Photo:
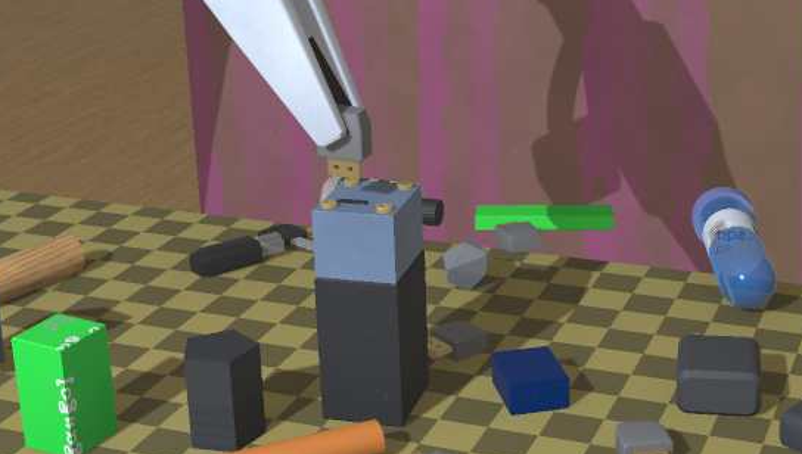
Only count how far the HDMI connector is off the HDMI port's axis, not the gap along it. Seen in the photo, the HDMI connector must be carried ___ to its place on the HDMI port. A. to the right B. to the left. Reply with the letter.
A
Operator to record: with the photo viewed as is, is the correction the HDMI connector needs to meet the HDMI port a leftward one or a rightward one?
Rightward
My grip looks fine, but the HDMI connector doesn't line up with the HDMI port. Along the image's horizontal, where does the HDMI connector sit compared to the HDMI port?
To the left of it.
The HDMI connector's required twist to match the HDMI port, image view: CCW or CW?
CCW
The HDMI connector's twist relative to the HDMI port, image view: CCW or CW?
CW
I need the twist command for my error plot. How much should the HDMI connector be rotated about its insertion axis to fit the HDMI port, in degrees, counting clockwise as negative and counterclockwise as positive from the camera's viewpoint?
8.6°
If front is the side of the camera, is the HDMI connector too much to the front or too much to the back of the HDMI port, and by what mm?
Too much to the front, 2.7 mm.
